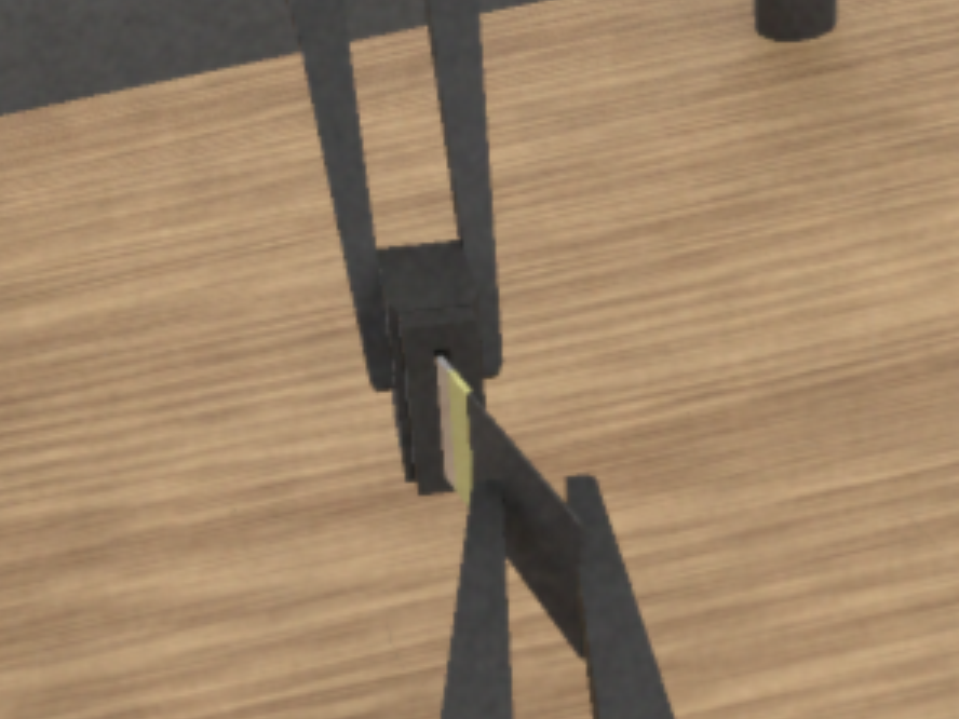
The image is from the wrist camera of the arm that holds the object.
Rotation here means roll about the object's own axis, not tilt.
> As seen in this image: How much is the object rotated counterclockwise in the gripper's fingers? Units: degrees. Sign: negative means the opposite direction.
-1
